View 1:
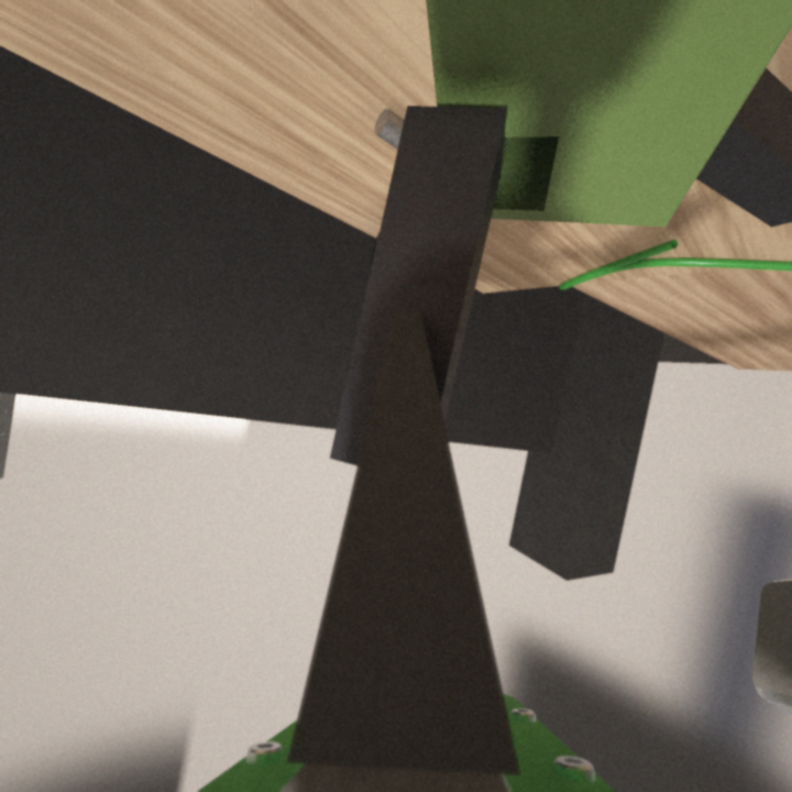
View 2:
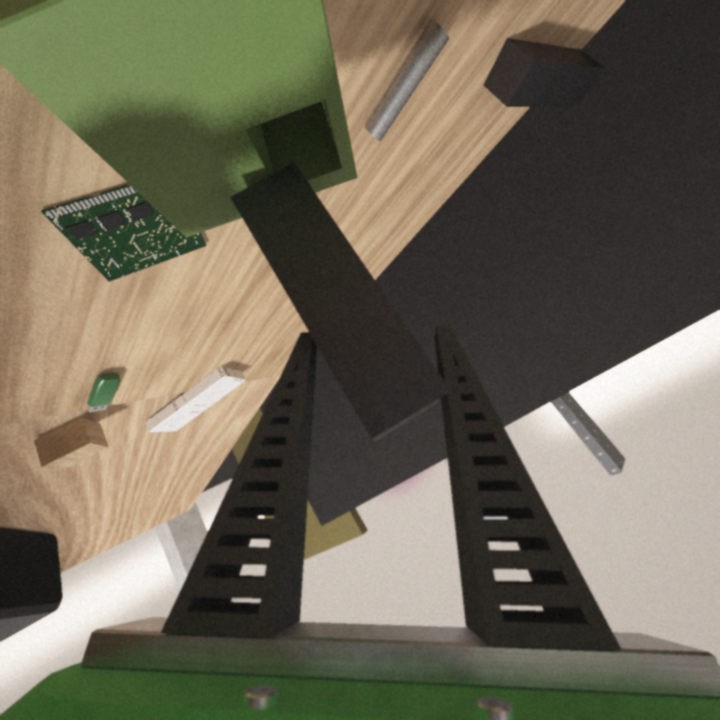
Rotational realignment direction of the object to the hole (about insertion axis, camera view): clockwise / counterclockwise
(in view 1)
counterclockwise

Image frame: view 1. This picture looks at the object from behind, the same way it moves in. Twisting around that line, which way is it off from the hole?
Clockwise.

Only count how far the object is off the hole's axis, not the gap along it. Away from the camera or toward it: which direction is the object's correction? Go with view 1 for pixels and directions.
Away from the camera.

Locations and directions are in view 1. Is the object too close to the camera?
Yes.

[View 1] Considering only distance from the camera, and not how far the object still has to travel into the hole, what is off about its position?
It is too close to the camera

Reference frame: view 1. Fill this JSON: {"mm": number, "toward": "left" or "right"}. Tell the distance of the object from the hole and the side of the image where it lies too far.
{"mm": 16.5, "toward": "left"}

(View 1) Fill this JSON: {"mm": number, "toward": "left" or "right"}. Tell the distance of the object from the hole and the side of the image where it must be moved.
{"mm": 16.5, "toward": "right"}

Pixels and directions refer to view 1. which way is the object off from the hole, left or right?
left

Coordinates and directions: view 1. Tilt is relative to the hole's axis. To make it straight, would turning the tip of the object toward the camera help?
No

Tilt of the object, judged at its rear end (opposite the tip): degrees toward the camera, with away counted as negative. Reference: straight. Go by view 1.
-15°
